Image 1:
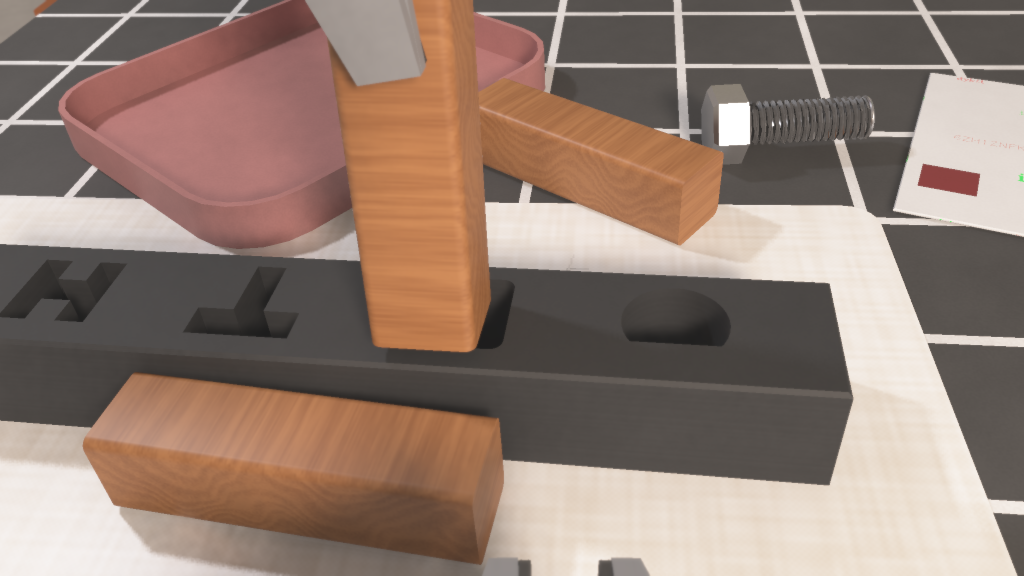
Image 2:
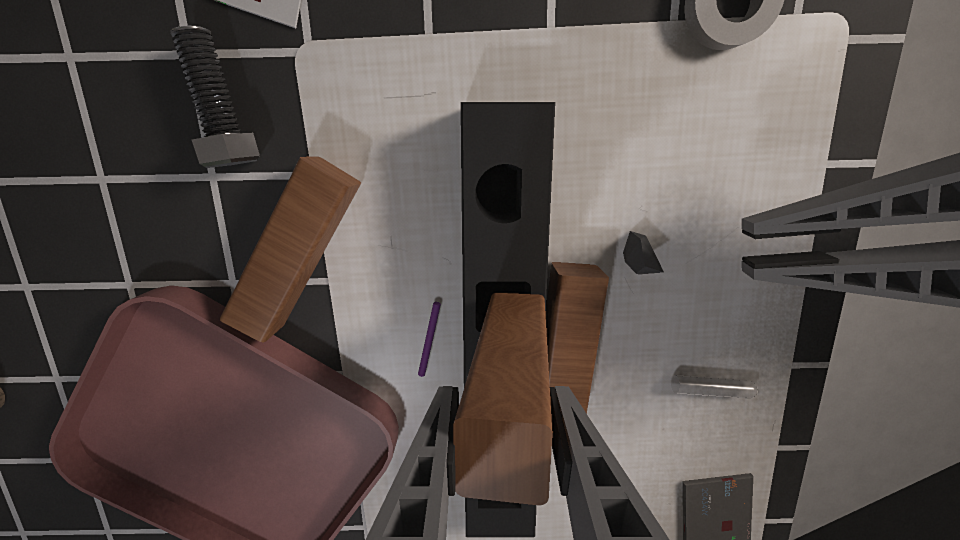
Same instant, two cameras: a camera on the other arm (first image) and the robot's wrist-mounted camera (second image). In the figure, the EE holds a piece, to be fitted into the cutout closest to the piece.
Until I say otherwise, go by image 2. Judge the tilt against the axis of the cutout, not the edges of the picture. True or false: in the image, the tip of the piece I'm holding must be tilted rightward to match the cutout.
False
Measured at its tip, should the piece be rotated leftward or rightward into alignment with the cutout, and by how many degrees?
Leftward, 7°
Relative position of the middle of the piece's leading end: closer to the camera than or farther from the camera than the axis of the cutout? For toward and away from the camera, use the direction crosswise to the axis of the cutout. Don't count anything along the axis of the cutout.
Farther
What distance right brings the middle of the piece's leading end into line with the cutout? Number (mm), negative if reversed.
-6
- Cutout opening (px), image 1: [457, 310]
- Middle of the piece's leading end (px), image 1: [433, 319]
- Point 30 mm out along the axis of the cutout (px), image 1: [445, 212]
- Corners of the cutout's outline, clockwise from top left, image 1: [418, 275], [516, 280], [501, 350], [394, 343]
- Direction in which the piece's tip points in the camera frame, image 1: [0.04, 0.85, 0.53]
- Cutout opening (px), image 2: [502, 307]
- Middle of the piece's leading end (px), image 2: [517, 318]
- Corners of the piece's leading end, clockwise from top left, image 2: [491, 292], [544, 294], [542, 343], [490, 340]
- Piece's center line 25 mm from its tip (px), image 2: [514, 342]
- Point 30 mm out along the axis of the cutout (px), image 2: [506, 334]
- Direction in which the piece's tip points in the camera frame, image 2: [0.13, -0.27, 0.95]
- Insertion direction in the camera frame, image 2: [0.00, -0.27, 0.96]
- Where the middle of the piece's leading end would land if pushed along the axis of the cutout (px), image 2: [516, 316]
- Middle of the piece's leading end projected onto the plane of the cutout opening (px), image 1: [434, 327]
